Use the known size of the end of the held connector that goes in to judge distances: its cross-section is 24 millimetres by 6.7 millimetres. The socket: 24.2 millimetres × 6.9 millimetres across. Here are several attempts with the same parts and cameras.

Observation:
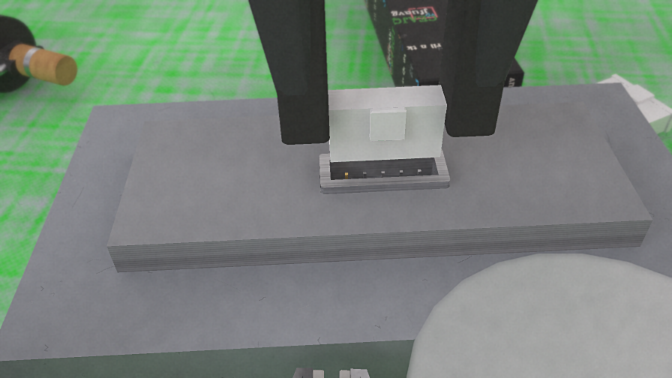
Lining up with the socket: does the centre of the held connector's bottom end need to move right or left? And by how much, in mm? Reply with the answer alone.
0.0 mm

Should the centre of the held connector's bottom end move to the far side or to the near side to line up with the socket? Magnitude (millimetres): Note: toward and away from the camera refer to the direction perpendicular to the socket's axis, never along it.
0.0 mm

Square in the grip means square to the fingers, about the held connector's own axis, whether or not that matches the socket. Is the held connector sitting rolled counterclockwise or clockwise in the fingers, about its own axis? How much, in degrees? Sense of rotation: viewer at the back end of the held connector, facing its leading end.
0.0°

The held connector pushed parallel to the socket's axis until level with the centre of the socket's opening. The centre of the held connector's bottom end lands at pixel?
(383, 167)

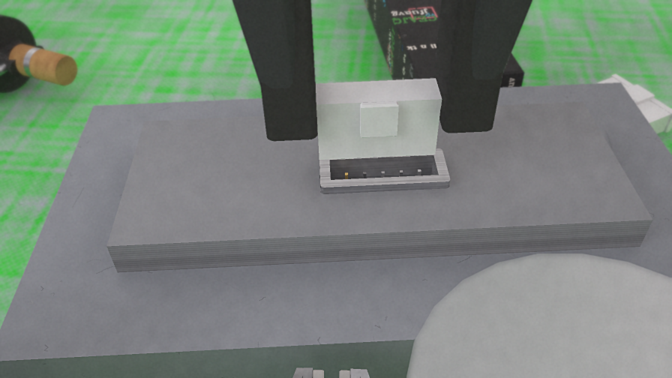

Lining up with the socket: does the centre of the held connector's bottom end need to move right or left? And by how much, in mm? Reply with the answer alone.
1.8 mm right

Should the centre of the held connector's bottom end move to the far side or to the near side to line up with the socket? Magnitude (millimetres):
5.2 mm to the far side

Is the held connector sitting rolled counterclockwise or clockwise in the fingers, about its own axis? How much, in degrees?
0.0°

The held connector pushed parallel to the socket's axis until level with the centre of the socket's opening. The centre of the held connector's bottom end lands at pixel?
(374, 182)

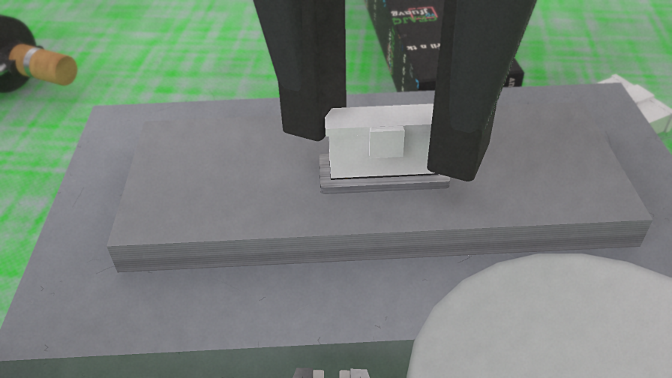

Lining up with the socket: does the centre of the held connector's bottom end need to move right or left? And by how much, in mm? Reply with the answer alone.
0.1 mm right

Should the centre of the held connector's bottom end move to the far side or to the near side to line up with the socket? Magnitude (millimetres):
0.0 mm

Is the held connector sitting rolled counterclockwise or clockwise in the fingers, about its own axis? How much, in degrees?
26.9° counterclockwise

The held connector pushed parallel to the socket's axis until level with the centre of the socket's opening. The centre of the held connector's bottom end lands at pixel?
(382, 167)

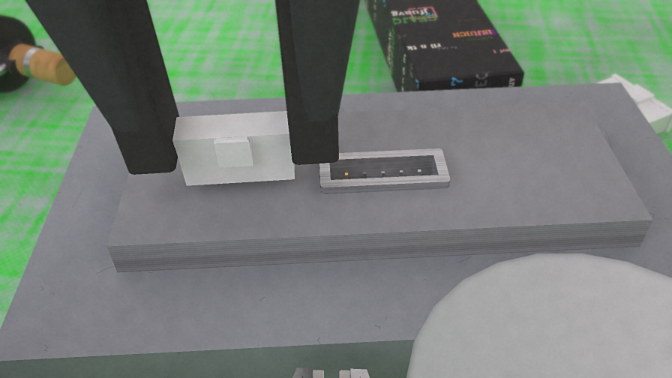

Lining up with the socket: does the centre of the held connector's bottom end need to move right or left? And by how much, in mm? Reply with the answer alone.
32.1 mm right

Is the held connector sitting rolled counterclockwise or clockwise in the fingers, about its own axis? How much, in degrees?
0.0°

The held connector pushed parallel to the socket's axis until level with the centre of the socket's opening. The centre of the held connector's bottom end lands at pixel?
(241, 174)

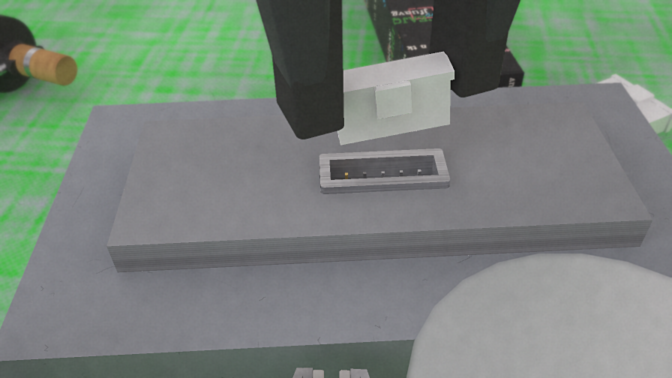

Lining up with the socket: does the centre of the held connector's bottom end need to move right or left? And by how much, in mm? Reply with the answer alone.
1.6 mm left

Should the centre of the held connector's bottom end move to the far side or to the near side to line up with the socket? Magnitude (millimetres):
2.5 mm to the near side

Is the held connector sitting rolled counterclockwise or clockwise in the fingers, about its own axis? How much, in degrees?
13.9° clockwise

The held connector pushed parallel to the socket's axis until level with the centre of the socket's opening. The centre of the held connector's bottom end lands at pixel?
(390, 160)

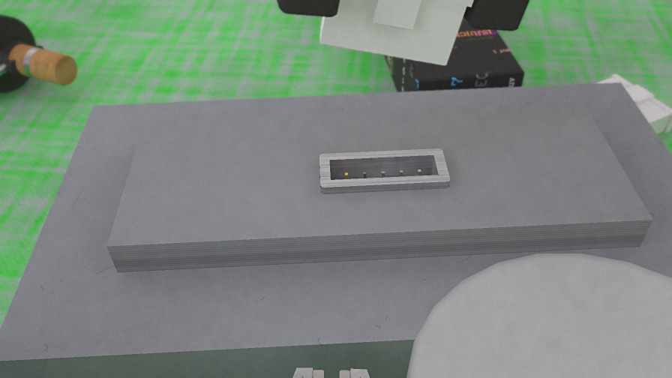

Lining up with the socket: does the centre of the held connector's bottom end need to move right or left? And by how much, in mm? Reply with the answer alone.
1.1 mm right

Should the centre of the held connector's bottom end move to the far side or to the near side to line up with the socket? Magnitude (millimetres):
2.2 mm to the far side

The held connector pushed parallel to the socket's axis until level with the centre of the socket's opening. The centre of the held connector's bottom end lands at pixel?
(378, 173)

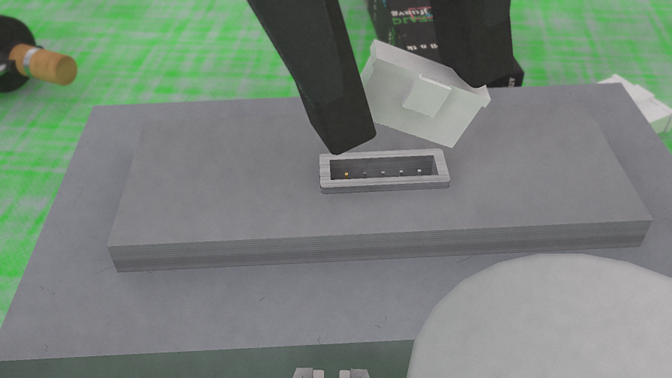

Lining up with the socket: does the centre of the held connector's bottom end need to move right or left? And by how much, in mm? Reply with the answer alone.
3.3 mm left

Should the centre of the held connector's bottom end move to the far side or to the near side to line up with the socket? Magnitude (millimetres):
0.9 mm to the near side

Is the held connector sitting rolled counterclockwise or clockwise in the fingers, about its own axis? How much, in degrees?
25.9° clockwise

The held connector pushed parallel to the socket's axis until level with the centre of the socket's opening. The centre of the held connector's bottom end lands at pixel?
(397, 165)
